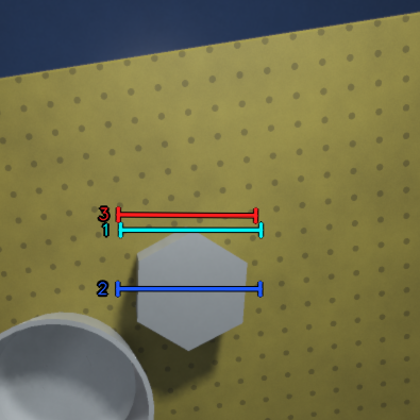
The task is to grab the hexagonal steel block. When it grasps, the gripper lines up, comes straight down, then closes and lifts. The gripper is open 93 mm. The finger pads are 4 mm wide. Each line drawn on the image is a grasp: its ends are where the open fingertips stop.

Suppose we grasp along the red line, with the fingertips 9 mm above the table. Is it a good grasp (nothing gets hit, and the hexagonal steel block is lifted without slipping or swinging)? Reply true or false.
false
